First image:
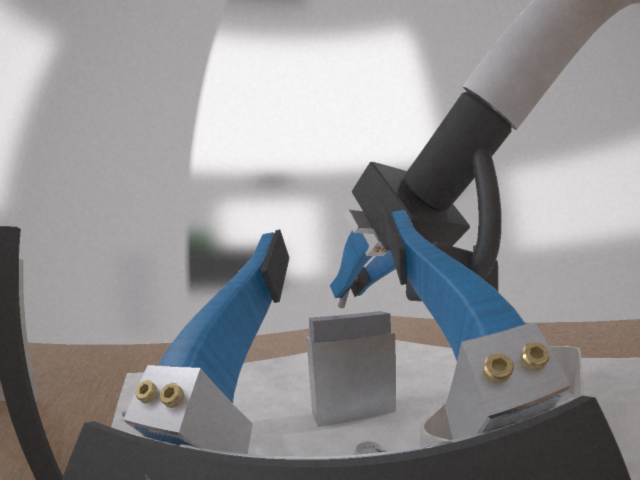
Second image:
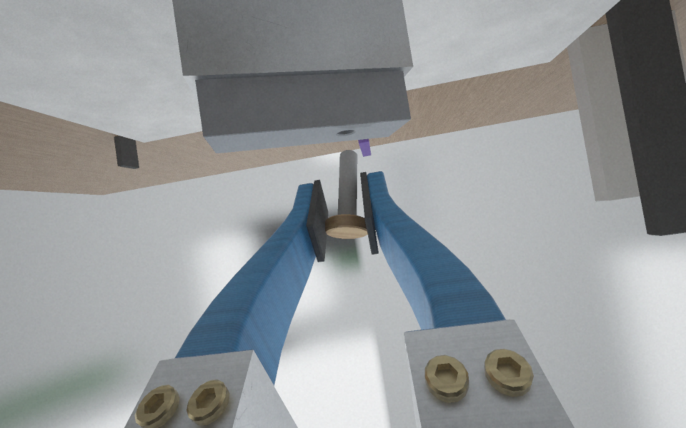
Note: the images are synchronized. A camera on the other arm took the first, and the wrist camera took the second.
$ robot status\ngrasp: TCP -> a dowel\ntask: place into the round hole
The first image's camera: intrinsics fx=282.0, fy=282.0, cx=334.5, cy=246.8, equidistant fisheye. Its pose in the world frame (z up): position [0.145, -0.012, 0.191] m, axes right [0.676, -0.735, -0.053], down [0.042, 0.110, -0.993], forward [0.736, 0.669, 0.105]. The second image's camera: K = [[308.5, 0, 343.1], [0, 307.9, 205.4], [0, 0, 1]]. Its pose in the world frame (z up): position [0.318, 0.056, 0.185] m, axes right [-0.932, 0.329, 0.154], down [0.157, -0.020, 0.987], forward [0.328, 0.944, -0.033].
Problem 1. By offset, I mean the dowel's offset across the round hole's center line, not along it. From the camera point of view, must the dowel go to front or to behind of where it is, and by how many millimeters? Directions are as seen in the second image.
To behind, 11 mm
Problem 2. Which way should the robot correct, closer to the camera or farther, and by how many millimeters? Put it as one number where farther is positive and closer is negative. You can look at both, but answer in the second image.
+11 mm
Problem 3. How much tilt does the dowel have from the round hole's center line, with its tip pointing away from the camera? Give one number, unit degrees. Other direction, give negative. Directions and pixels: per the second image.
+20
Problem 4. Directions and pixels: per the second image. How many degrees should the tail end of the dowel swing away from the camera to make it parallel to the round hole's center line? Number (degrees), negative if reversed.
+20
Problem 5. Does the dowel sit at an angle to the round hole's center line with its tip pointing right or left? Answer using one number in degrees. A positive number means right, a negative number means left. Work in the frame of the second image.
+9
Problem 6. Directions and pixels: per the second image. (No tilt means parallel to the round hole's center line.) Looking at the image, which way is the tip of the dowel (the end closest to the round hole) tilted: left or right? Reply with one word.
right
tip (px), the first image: x=340, y=307
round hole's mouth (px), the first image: x=335, y=317
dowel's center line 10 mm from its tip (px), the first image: x=343, y=298
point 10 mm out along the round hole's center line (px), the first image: x=335, y=307
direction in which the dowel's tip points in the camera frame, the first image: [-0.25, 0.96, 0.11]
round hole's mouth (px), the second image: x=345, y=133
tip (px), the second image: x=348, y=153
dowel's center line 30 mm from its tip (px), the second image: x=347, y=224
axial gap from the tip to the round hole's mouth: 11 mm
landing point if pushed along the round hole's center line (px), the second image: x=344, y=126
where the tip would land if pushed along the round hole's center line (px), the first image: x=341, y=318
